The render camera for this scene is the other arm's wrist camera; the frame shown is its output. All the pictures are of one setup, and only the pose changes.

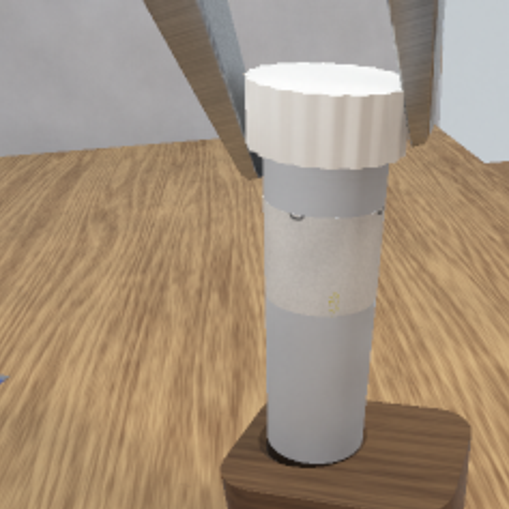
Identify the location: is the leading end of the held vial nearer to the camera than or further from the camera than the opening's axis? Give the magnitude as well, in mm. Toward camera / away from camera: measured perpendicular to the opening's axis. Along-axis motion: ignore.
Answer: nearer, 3.1 mm

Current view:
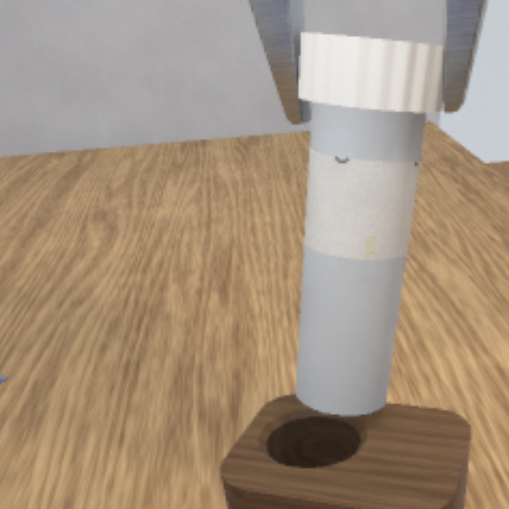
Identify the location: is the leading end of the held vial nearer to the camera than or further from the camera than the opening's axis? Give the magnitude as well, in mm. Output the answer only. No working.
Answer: further, 11.4 mm

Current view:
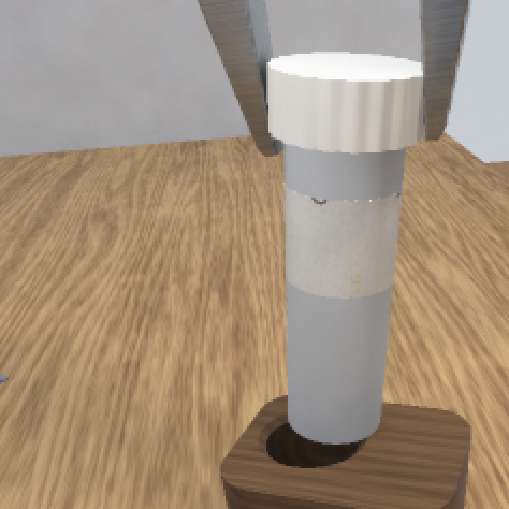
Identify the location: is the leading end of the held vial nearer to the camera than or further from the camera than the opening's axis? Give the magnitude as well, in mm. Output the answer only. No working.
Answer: further, 4.6 mm

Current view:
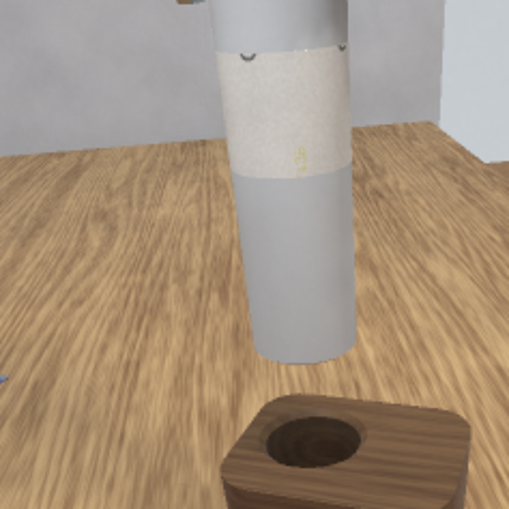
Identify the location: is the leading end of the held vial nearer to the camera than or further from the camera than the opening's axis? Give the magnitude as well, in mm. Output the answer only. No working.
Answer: 0.0 mm

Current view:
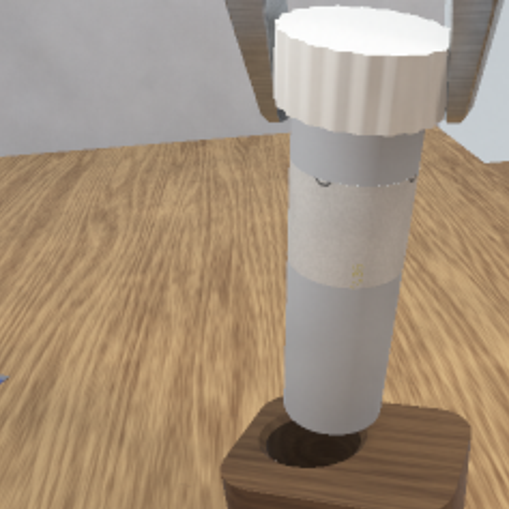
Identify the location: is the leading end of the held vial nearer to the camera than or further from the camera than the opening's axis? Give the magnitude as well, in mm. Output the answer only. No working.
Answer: nearer, 1.3 mm

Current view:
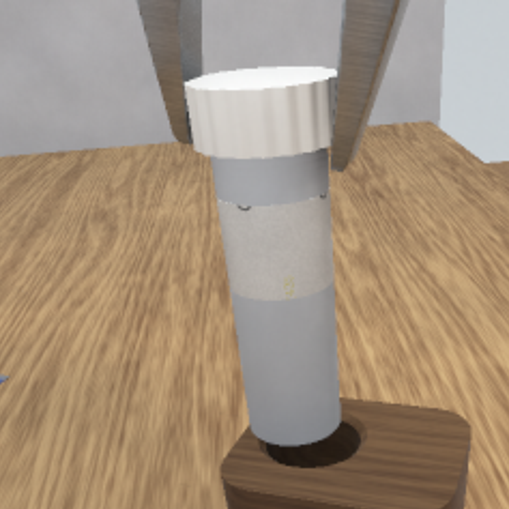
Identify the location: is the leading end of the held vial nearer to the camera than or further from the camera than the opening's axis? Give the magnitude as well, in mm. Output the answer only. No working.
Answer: further, 7.9 mm

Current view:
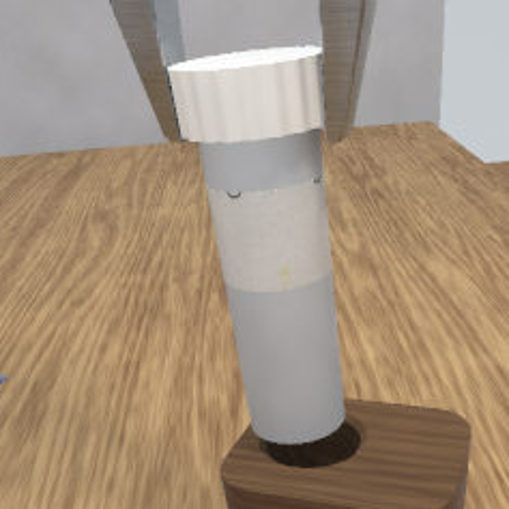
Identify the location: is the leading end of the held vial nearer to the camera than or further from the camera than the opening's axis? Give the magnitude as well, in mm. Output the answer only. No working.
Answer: further, 2.1 mm

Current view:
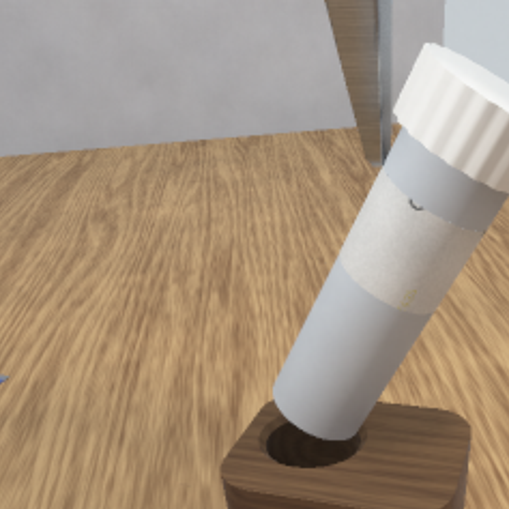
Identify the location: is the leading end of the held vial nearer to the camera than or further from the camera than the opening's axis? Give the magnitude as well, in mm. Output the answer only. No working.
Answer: further, 1.4 mm
